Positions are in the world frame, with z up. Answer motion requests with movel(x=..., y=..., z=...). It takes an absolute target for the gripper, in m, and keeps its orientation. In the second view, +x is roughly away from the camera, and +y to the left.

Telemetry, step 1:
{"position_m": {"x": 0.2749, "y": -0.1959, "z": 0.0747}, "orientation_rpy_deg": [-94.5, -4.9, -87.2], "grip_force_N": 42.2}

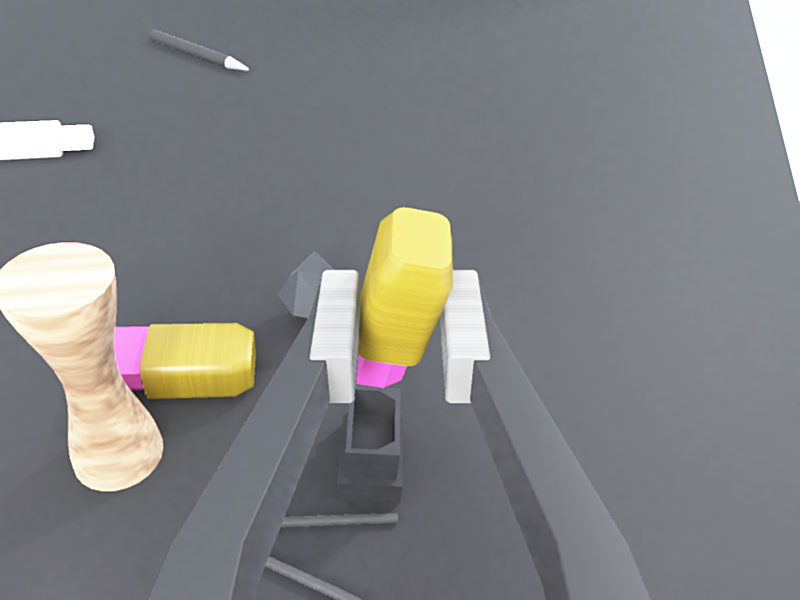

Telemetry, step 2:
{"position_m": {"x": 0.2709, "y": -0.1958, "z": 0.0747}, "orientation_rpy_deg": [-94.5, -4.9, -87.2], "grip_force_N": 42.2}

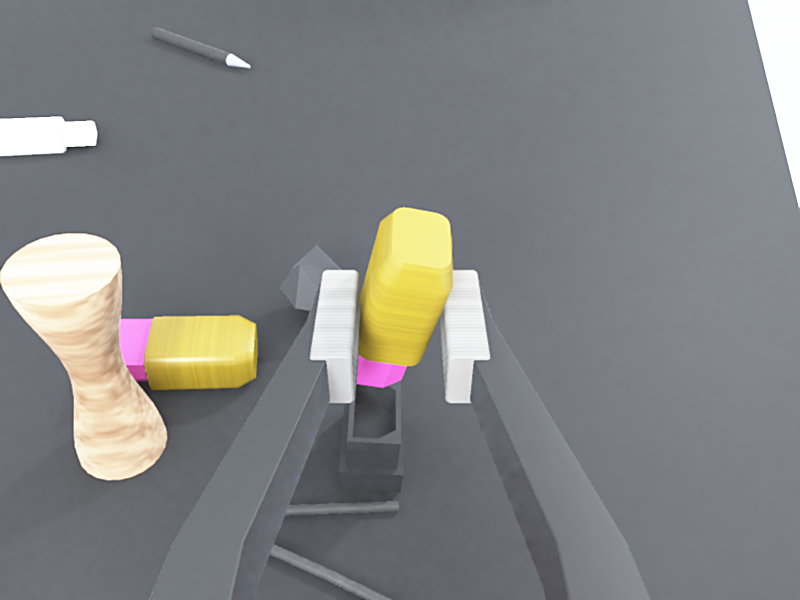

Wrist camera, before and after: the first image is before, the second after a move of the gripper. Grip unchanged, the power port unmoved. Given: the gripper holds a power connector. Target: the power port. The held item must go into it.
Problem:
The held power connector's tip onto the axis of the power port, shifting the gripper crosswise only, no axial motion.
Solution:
movel(x=0.2711, y=-0.1959, z=0.0747)
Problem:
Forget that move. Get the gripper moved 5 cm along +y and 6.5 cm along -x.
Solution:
movel(x=0.2059, y=-0.1458, z=0.0747)
